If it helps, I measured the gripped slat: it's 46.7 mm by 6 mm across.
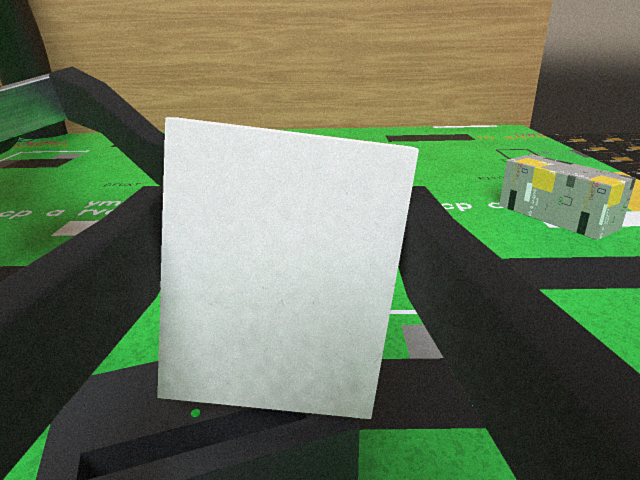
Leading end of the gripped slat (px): [266, 400]
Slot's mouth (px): [198, 435]
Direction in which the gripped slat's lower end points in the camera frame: [-0.12, 0.96, 0.26]
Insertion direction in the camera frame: [0.02, 0.90, 0.43]
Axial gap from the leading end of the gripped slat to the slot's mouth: 5.1 mm
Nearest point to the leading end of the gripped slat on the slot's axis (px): [194, 418]
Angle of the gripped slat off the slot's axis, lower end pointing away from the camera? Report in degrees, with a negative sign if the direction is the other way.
-7
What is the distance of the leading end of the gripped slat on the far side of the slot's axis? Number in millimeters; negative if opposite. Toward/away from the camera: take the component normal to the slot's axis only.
0.3
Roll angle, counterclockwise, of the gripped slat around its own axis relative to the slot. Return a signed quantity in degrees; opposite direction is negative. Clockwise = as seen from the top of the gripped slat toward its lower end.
-19
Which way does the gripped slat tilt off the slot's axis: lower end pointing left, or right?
Left
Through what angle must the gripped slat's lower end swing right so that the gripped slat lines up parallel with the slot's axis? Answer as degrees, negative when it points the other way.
11
